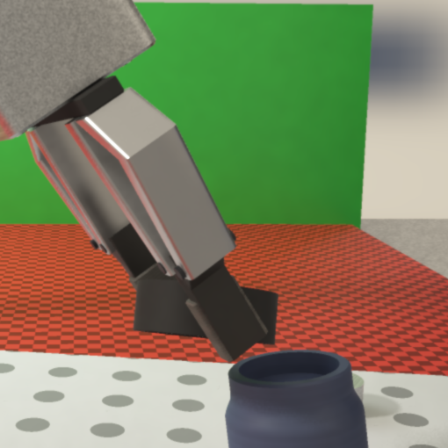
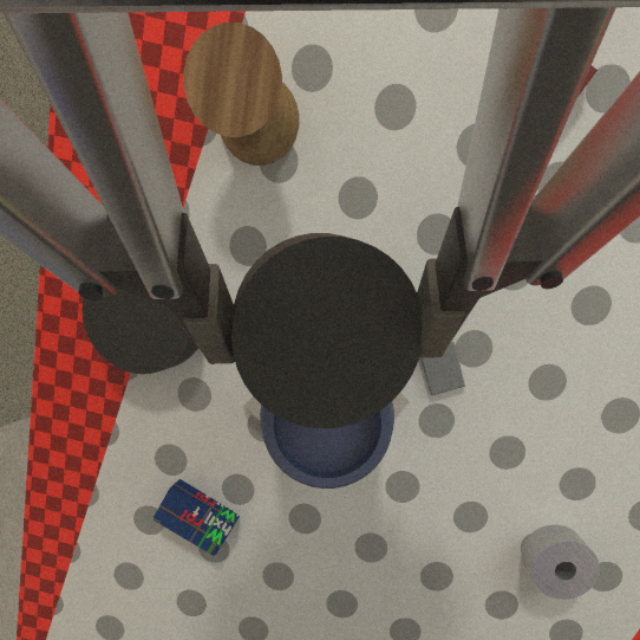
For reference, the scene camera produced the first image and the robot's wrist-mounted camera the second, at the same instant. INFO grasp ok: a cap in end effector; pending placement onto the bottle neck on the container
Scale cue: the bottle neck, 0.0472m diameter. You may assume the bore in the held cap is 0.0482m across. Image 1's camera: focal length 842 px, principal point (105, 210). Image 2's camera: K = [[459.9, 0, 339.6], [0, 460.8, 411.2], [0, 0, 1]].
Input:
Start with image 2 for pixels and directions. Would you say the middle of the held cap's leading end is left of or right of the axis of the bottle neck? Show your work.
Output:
Leading end at (320, 324), bottle neck at (327, 425)
Gap along the axis ≈ 18.4 mm
Pushed straight on, it lands at (321, 327)
Its miss has a component of 6.0 px left
Scale that way ≈ 2.83 px/mm
Offset = 6.0 / 2.83 = 2.1 mm
Answer: Left
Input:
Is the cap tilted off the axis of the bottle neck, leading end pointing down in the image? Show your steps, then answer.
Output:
Leading end at (320, 324)
10 mm back along its center line: (326, 332)
If it were straight, that would be at (320, 322)
The difference has a component of 9.8 px down in the image
At about 3.53 px/mm, that's 9.8 / 3.53 = 2.8 mm
Its back end leans asin(2.8 / 10) = 16° that way, so its leading end points up in the image
Answer: No
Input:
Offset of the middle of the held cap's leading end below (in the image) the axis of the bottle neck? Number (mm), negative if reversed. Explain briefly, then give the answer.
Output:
Leading end at (320, 324), bottle neck at (327, 425)
Gap along the axis ≈ 18.4 mm
Pushed straight on, it lands at (321, 327)
Its miss has a component of 97.6 px up in the image
Scale that way ≈ 2.84 px/mm
Offset = 97.6 / 2.84 = 34.4 mm
Answer: -34.4
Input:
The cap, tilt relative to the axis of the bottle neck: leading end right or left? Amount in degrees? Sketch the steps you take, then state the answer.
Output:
Leading end at (320, 324)
10 mm back along its center line: (326, 332)
If it were straight, that would be at (320, 322)
The difference has a component of 5.9 px right
At about 3.48 px/mm, that's 5.9 / 3.48 = 1.7 mm
Its back end leans asin(1.7 / 10) = 10° that way, so its leading end points left
Answer: 10 degrees left
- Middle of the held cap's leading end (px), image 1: (203, 337)
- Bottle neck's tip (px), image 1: (288, 366)
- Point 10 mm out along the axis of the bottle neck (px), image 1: (285, 341)
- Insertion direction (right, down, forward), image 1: [0.13, 0.99, 0.09]
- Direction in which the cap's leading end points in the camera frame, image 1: [-0.10, 0.98, -0.15]
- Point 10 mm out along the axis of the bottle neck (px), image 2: (327, 430)
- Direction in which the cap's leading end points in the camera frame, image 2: [-0.20, -0.40, 0.90]
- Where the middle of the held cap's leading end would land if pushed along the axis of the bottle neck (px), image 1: (208, 384)
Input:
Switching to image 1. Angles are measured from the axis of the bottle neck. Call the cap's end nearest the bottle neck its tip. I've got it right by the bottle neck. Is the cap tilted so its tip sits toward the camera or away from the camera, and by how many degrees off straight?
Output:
Tip toward the camera, 16°
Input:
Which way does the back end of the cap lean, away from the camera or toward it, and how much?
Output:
Away from the camera, 16 degrees.
